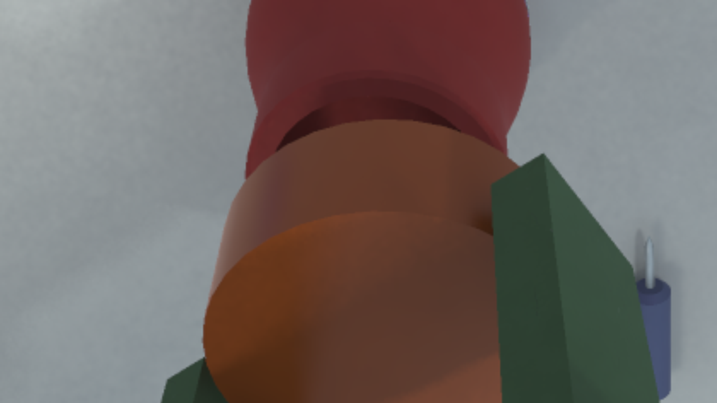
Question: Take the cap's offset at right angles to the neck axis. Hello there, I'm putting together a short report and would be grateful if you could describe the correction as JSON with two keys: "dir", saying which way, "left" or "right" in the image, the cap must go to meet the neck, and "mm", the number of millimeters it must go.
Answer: {"dir": "left", "mm": 3.4}
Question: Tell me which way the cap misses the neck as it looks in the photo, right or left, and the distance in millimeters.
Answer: Right, 3.4 millimeters
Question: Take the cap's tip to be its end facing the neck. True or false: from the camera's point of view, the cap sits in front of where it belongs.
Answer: True
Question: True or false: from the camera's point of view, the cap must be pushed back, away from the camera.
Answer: True
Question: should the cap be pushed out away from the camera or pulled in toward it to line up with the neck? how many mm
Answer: pushed out away from the camera, 2.9 mm
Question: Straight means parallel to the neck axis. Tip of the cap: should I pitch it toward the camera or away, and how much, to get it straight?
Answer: Away, 2°
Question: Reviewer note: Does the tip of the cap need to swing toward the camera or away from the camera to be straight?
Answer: The tip needs to swing 2° away from the camera.
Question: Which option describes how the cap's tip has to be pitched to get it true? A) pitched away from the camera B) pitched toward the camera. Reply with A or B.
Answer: A
